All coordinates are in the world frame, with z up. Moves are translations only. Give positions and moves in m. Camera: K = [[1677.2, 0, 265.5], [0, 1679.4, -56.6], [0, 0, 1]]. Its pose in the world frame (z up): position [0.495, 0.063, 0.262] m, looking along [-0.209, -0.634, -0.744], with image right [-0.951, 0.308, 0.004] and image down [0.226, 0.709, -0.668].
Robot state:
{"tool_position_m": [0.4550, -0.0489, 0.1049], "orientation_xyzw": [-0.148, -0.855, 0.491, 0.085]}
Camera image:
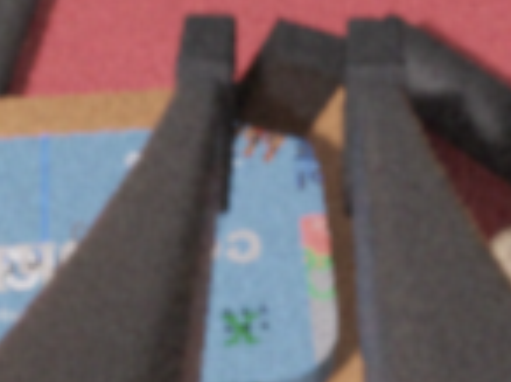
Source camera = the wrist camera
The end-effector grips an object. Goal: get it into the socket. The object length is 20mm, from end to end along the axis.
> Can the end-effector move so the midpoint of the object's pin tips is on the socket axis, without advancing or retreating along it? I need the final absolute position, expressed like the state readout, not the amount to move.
[0.4549, -0.0495, 0.1049]

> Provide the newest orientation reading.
[-0.148, -0.855, 0.491, 0.085]

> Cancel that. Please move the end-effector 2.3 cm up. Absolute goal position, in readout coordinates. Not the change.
[0.4550, -0.0489, 0.1279]
